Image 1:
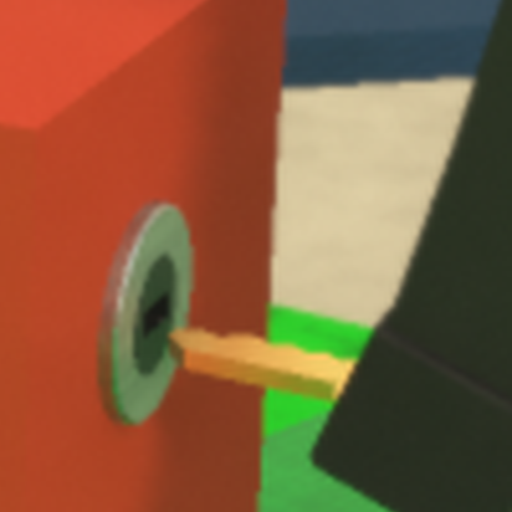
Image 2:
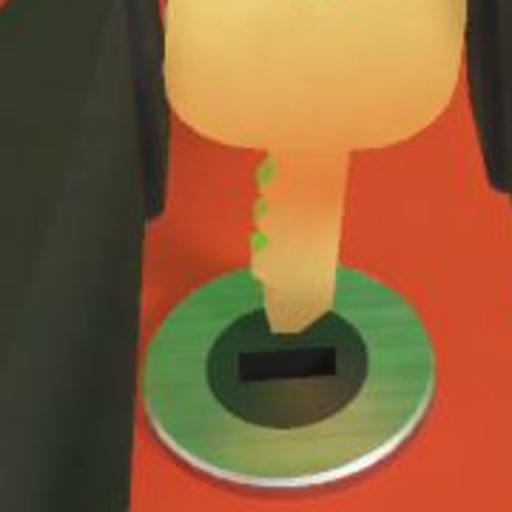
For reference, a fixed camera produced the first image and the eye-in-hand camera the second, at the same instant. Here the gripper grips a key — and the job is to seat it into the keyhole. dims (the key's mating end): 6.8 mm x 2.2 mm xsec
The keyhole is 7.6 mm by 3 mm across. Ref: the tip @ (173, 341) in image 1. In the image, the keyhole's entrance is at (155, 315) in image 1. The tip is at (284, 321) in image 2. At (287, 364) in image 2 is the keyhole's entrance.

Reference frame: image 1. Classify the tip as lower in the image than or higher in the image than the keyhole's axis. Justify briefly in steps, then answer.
Tip at (173, 341), keyhole at (155, 315)
Gap along the axis ≈ 2.1 mm
Pushed straight in, it lands at (154, 338)
Its miss has a component of 22.8 px down in the image
Scale that way ≈ 9.72 px/mm
Offset = 22.8 / 9.72 = 2.3 mm
=> Lower

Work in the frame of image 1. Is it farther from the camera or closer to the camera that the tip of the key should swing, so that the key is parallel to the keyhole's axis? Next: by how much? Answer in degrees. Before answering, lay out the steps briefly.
Tip at (173, 341)
10 mm back along its center line: (260, 361)
If it were straight, that would be at (265, 358)
The difference has a component of 3.5 px closer to the camera
At about 2.7 px/mm, that's 3.5 / 2.7 = 1.3 mm
Its tail end leans asin(1.3 / 10) = 7° that way, so its tip points farther from the camera
=> 7° closer

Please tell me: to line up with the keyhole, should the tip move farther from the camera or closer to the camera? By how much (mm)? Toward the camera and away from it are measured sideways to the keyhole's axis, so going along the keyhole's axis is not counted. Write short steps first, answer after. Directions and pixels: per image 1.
Image 1: tip at (173, 341), keyhole at (155, 315)
Image 2: tip at (284, 321), keyhole at (287, 364)
Let g be the gap along the axis, d the offset away from image 1's camera, and s the offset downward in image 1
s ≈ 2.3 mm
In image 1 it looks 2.3 mm out along the axis: 0.95 g + 0.31 d = 2.3
In image 2 it looks 0.1 mm across the axis (right is positive): -0.9 d + 0.43 s = 0.1
Solving: g = 2.1 mm, d = 1.0 mm
=> 1.0 mm closer

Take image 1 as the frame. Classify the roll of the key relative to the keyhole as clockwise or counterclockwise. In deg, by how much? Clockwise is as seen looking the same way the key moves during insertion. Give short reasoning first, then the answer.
Across its tip, its midline runs from (173, 351) to (173, 331)
Matched to the keyhole, that would run from (172, 351) to (173, 331)
So it's rolled about 1° counterclockwise
=> 1° counterclockwise

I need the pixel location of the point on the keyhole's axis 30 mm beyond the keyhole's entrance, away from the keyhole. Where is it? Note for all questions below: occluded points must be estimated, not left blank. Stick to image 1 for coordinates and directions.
(436, 366)

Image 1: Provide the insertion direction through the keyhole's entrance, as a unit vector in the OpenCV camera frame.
[-0.92, -0.13, 0.37]

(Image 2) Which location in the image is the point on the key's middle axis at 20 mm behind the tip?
(302, 139)

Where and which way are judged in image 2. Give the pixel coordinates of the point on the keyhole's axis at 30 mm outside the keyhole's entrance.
(259, 80)

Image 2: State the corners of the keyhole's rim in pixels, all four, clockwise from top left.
(238, 353), (334, 346), (336, 375), (239, 383)

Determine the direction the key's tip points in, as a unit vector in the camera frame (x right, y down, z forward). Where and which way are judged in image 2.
[-0.07, 0.78, 0.62]

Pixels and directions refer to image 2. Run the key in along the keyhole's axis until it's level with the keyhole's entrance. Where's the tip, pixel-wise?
(286, 340)
